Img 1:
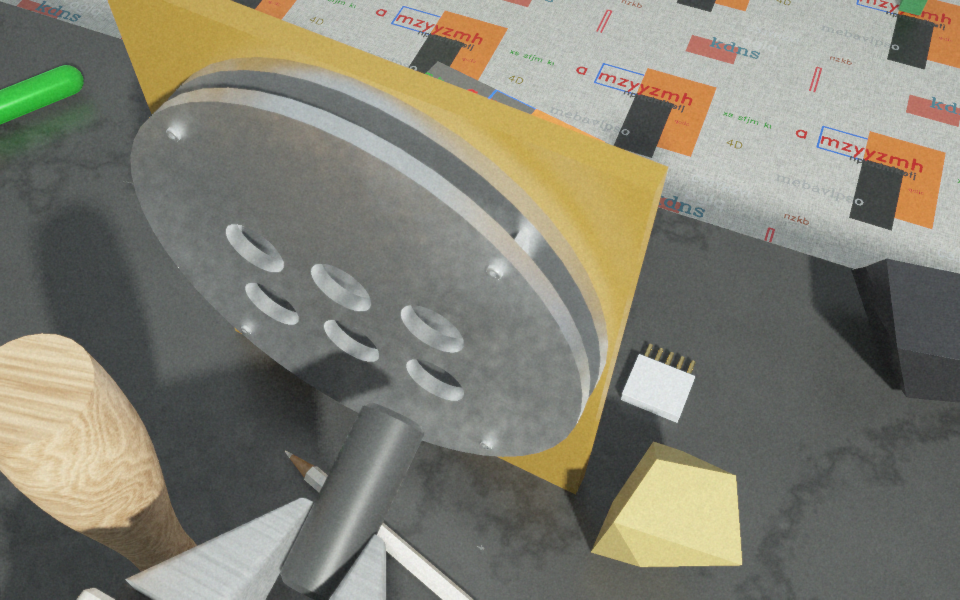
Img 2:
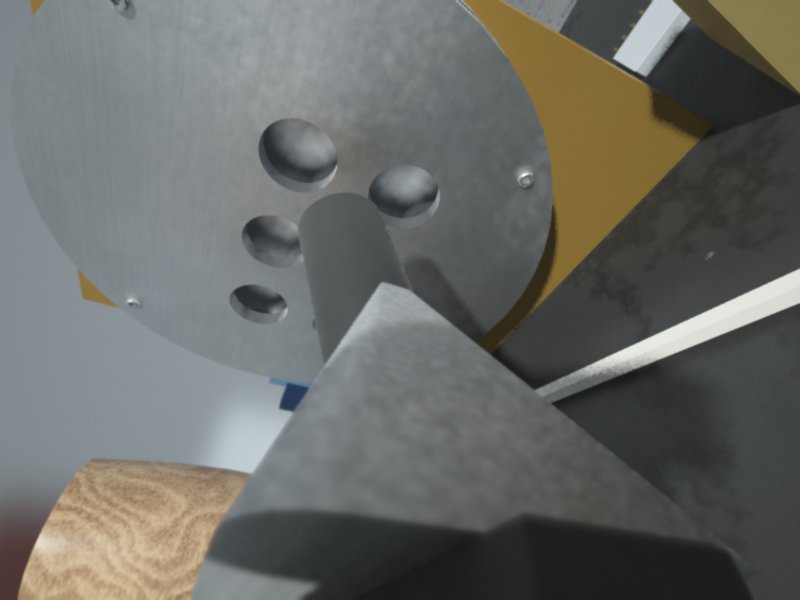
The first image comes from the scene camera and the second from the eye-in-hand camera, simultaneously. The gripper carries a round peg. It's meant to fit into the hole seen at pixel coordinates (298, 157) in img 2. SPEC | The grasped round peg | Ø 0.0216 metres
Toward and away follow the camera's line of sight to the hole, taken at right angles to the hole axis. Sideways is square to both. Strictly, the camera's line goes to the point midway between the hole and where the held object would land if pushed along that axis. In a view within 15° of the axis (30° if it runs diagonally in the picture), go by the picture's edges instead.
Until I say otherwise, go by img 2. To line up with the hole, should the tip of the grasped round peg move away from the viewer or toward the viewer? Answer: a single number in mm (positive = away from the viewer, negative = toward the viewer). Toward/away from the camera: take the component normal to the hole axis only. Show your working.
Img 2: tip at (339, 224), hole at (298, 157)
Img 1: tip at (396, 414), hole at (432, 329)
Let g be the gap along the axis, d the offset away from img 2's camera, and s the offset to the right in img 2
s ≈ 15.3 mm
In img 2 it looks 10.5 mm out along the axis: 0.48 g + 0.87 d - 0.11 s = 10.5
In img 1 it looks 28.8 mm out along the axis: 0.89 g + 0.15 d + 0.42 s = 28.8
Solving: g = 25.1 mm, d = 0.1 mm
=> -0.1

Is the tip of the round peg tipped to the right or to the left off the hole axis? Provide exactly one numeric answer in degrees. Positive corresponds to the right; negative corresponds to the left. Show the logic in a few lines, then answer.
Tip at (339, 224)
20 mm back along its center line: (356, 279)
If it were straight, that would be at (330, 275)
The difference has a component of 26.2 px to the right
At about 4.46 px/mm, that's 26.2 / 4.46 = 5.9 mm
Its rear end leans asin(5.9 / 20) = 17° that way, so its tip points to the left
=> -17

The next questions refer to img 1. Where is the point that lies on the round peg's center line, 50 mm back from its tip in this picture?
(323, 564)

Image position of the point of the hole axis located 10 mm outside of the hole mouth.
(416, 353)

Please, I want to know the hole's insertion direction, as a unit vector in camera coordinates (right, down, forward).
[0.46, -0.74, 0.49]

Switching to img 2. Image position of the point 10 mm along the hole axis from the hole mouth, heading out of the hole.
(291, 174)

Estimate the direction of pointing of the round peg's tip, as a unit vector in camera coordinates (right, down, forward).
[-0.28, -0.74, 0.61]

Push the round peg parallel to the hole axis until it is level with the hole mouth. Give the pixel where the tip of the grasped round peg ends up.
(348, 176)

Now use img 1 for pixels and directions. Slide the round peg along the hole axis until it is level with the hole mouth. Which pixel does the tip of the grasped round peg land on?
(434, 353)

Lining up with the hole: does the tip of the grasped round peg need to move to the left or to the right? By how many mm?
Left, 4.8 mm

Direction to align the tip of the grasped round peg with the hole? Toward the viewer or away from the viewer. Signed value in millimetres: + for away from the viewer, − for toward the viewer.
-14.5

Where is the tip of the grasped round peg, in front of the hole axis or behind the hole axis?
Behind
